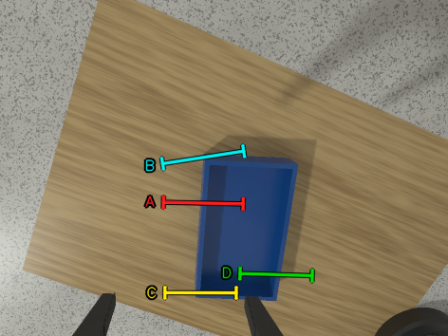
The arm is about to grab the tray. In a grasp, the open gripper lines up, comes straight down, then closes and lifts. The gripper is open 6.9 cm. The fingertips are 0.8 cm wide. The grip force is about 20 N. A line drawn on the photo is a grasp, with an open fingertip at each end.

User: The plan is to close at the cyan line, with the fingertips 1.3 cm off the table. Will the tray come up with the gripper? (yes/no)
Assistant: no
